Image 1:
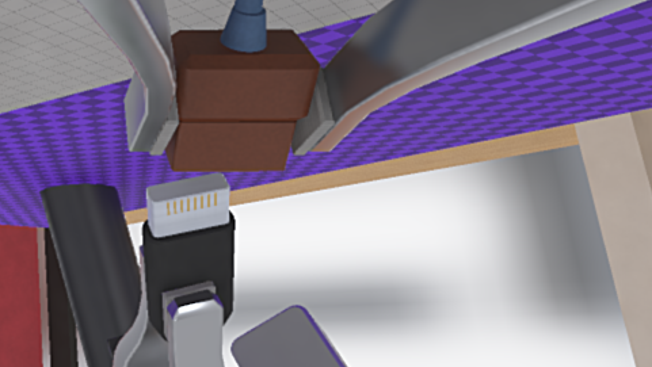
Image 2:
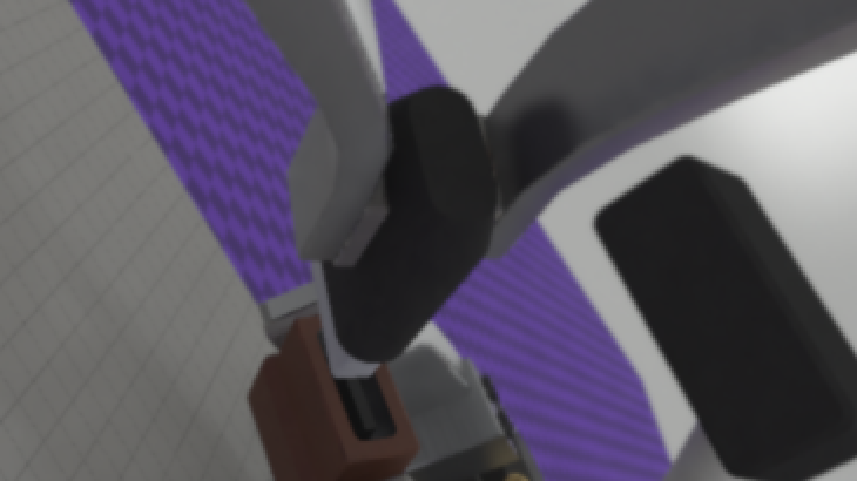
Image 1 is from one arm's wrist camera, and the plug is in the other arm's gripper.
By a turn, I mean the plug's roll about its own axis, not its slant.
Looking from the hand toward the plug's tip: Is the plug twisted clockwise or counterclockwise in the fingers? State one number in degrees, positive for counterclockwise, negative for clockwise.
3

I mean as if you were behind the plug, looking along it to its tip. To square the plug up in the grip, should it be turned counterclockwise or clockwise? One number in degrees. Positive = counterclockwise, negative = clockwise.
-3

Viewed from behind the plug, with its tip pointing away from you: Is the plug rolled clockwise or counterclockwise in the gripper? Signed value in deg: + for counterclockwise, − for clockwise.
3
